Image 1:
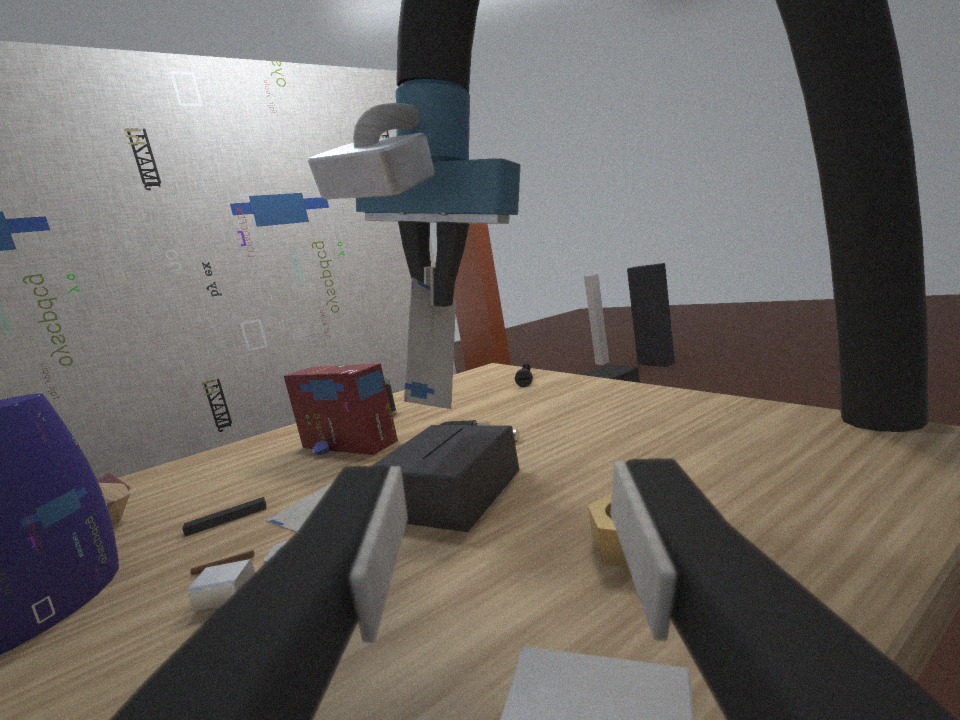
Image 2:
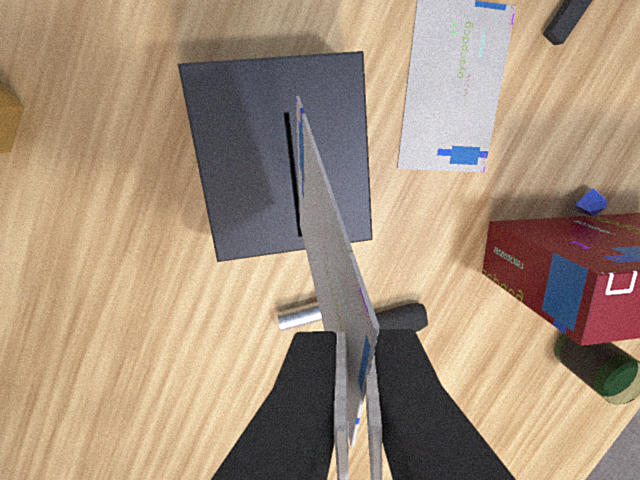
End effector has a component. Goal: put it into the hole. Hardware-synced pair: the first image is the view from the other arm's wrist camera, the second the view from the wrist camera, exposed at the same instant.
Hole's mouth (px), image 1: (444, 442)
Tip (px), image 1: (429, 405)
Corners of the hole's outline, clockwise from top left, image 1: (422, 458), (461, 428), (463, 428), (424, 458)
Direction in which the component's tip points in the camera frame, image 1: [-0.03, 0.98, -0.19]
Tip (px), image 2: (299, 169)
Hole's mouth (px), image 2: (293, 177)
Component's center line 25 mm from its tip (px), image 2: (311, 213)
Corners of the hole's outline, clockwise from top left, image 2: (284, 113), (288, 113), (302, 235), (298, 235)
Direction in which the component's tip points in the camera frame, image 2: [-0.21, -0.69, 0.69]
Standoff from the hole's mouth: 31.5 mm
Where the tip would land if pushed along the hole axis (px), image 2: (291, 158)
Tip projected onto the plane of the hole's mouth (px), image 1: (437, 447)

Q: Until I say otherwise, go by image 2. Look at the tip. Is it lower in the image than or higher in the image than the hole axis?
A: Higher

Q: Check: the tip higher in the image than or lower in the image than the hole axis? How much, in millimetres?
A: 8.5 mm higher

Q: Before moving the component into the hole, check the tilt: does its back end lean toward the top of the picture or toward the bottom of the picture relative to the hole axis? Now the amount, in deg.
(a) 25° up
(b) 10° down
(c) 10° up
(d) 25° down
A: d

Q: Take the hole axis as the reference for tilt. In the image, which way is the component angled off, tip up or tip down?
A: Tip up

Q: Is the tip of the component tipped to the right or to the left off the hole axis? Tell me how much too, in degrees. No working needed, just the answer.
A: 2° left

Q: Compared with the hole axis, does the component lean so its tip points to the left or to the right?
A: Left

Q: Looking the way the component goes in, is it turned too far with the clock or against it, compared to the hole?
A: With it

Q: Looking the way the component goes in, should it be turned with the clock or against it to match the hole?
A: Against it

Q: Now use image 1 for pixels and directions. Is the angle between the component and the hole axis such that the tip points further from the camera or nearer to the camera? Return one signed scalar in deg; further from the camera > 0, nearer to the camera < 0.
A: -21

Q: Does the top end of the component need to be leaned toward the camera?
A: Yes

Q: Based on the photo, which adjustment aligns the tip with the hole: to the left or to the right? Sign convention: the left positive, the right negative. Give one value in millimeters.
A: -5.1

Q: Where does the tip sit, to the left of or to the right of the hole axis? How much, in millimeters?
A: 5.1 mm left
